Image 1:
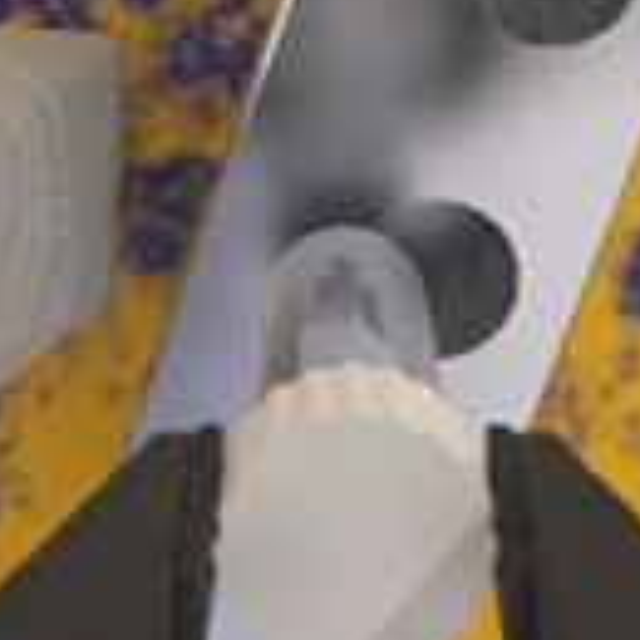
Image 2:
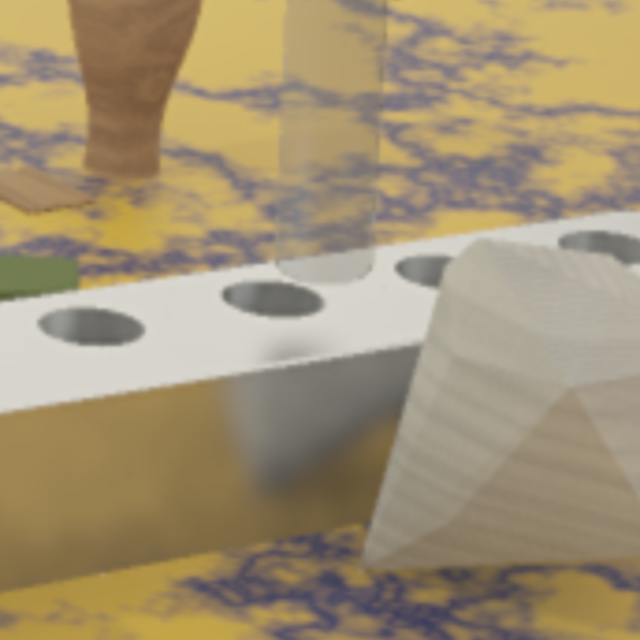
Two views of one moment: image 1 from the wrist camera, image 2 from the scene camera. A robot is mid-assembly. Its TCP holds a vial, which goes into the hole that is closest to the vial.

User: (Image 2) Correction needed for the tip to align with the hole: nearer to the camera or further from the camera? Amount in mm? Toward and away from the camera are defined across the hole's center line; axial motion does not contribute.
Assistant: 5 mm further
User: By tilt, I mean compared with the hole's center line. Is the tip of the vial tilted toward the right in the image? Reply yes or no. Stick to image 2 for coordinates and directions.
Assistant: yes
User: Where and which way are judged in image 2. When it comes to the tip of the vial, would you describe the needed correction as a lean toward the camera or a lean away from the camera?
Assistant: Toward
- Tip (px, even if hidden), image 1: (344,302)
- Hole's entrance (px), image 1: (435,279)
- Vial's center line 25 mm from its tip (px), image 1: (348,388)
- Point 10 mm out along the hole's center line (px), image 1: (439,315)
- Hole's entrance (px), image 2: (273,298)
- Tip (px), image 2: (323,268)
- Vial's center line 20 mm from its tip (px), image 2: (329,142)
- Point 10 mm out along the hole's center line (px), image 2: (279,236)
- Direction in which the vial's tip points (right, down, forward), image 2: [-0.01, 0.92, 0.39]
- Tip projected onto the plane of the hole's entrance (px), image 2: (318,315)
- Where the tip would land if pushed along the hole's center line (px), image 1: (345,277)
